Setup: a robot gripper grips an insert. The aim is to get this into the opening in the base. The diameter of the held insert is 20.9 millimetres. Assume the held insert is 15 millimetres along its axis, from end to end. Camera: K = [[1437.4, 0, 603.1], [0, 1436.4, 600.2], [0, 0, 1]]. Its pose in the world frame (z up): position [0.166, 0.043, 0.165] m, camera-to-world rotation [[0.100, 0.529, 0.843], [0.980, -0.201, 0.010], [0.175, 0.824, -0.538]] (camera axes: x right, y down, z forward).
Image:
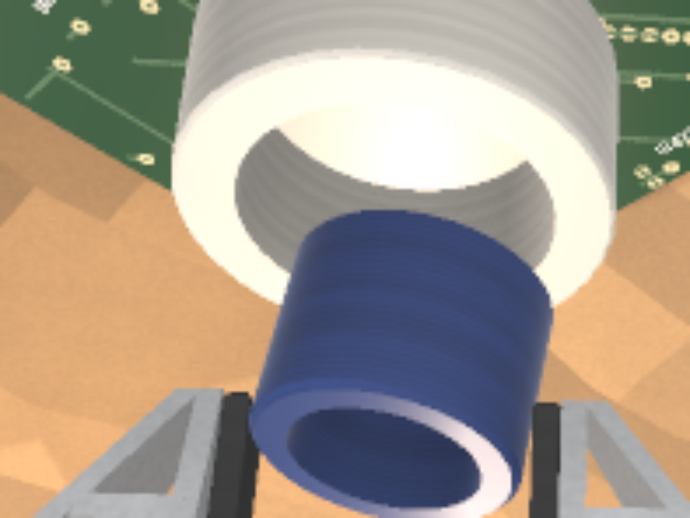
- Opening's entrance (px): (397, 217)

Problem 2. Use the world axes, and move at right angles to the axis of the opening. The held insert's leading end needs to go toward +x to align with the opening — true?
No

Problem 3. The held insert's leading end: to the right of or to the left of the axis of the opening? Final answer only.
Right

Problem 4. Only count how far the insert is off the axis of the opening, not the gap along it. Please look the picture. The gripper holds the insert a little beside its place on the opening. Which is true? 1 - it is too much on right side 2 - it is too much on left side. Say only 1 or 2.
1
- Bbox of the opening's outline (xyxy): [234, 103, 555, 309]

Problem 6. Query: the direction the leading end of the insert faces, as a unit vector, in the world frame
[-0.12, 0.33, -0.94]
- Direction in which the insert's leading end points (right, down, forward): [0.15, -0.90, 0.40]

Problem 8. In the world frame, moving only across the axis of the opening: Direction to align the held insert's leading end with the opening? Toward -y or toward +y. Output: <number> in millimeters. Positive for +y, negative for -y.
-1.0
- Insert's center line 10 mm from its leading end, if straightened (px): (416, 404)

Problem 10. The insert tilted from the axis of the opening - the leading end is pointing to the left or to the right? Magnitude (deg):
8° right

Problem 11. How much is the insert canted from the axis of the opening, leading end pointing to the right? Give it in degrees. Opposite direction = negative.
8

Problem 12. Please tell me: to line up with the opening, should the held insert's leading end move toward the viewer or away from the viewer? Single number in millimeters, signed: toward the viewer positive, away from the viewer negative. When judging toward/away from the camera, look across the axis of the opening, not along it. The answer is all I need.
6.3

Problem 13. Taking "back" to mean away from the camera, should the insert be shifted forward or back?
forward

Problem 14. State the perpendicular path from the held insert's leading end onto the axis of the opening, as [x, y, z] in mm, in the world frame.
[-6.7, -1.0, 0.8]

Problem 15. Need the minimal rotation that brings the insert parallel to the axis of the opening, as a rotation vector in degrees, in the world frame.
[-8, 1, 1]
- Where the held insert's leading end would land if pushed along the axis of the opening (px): (426, 270)
